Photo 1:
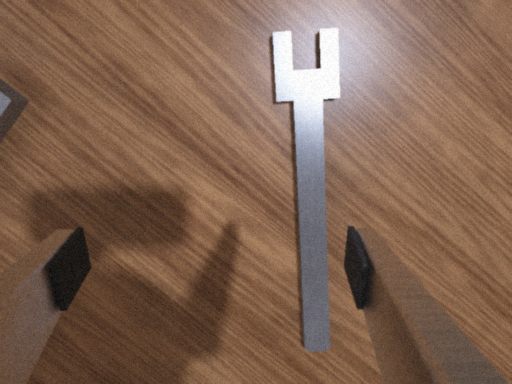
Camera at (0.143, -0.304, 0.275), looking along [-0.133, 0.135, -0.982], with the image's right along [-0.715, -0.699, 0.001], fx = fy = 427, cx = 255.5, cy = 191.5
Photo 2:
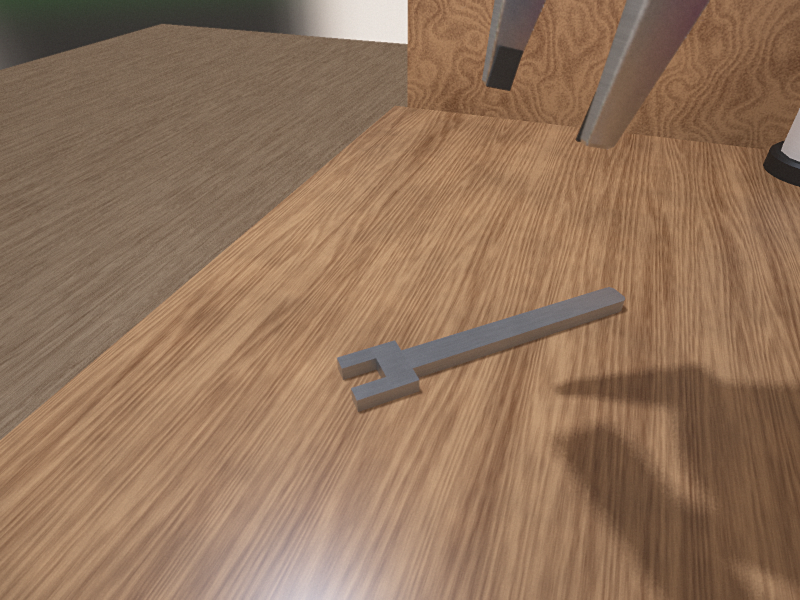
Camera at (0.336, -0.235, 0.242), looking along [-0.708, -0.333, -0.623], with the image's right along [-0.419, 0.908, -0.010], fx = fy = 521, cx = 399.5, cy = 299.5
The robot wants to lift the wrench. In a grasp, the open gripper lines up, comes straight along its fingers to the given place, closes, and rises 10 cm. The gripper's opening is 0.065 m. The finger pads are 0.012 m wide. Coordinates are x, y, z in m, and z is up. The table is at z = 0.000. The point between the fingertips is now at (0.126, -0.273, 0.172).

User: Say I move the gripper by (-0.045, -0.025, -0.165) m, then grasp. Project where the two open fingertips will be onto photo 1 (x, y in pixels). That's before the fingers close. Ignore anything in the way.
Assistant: (266, 185) and (368, 184)

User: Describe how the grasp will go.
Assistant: It's held firmly, and lifts cleanly.
